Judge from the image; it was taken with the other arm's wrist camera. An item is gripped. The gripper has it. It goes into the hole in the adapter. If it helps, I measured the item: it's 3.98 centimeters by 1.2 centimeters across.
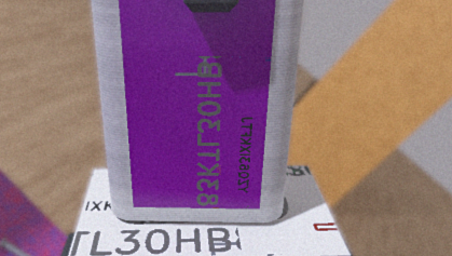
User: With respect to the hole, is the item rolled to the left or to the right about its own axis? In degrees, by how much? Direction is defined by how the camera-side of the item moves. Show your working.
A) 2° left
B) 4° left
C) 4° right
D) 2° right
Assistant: Across its tip, its midline runs from (118, 207) to (275, 209)
Matched to the hole, that would run from (118, 210) to (274, 206)
So it's rolled about 4° to the left
Final answer: B
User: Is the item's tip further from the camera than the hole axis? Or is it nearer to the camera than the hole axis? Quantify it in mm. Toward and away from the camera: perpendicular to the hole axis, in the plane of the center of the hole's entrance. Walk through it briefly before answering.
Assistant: Tip at (197, 208), hole at (201, 203)
Gap along the axis ≈ 0.2 mm
Pushed straight in, it lands at (197, 209)
Its miss has a component of 5.8 px nearer to the camera
Scale that way ≈ 2.72 px/mm
Offset = 5.8 / 2.72 = 2.1 mm
Final answer: nearer, 2.1 mm
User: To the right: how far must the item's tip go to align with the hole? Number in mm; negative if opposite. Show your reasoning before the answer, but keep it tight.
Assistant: Tip at (197, 208), hole at (201, 203)
Gap along the axis ≈ 0.2 mm
Pushed straight in, it lands at (197, 209)
Its miss has a component of 4.7 px to the left
Scale that way ≈ 4.19 px/mm
Offset = 4.7 / 4.19 = 1.1 mm
Final answer: 1.1
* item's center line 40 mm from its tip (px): (197, 47)
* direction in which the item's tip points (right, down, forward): [-0.01, 0.91, 0.42]
